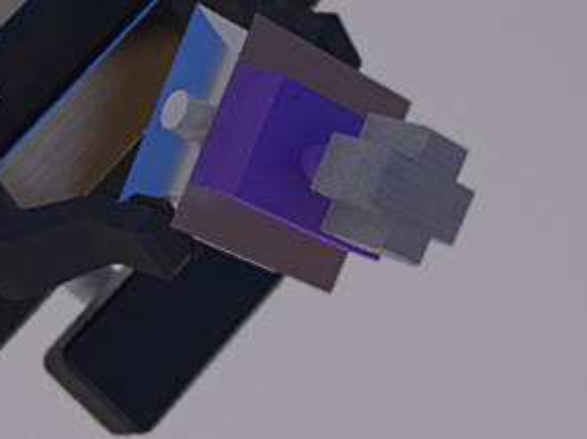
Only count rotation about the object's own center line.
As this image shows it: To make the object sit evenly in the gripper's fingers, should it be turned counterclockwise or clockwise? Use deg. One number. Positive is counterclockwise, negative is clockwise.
-27
